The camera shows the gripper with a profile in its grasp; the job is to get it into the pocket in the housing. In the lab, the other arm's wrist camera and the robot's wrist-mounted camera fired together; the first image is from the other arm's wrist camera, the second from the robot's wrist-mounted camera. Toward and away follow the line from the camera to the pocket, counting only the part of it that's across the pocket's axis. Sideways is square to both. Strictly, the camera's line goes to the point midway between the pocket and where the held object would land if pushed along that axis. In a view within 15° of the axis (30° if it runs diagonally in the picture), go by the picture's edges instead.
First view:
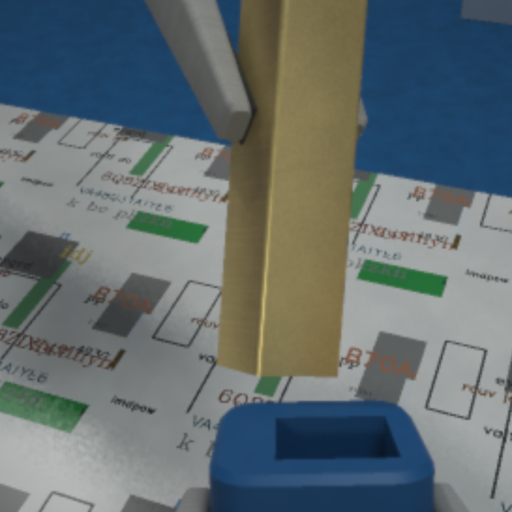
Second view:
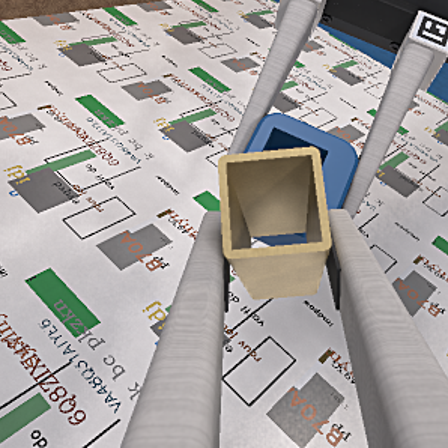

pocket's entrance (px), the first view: (333, 436)
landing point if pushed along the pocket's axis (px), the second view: (279, 265)
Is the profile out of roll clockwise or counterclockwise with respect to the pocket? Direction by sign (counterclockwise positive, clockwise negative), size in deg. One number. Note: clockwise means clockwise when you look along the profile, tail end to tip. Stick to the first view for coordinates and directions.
29
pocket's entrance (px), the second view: (289, 163)
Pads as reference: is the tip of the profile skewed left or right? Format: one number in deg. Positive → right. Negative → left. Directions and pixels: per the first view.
-4
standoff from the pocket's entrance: 2.7 mm
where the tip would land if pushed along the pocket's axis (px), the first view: (276, 382)
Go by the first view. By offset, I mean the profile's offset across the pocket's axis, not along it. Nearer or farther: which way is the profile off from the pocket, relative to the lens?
Farther
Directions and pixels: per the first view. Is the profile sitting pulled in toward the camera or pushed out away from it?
Pushed out away from the camera, 32.4 mm.
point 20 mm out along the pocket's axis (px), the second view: (299, 136)
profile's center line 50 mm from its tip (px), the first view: (293, 133)
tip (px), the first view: (276, 370)
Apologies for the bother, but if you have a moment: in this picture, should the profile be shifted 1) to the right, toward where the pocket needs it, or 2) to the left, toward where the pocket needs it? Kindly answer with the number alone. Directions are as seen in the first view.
1
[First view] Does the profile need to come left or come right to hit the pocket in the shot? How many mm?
Right, 11.0 mm
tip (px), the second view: (281, 262)
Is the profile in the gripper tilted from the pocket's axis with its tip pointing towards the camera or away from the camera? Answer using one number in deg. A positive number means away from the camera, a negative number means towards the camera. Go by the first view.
-10
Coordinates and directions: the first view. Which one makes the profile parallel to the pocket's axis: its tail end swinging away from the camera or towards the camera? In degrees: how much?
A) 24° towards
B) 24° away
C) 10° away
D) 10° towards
D
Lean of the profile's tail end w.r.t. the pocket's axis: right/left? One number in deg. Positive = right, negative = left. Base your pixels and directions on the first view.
5
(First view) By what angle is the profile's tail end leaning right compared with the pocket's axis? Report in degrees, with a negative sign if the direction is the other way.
5
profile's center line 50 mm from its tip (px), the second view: (276, 229)
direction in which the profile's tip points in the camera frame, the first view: [-0.07, 0.99, 0.07]
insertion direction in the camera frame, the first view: [0.02, 0.97, 0.24]
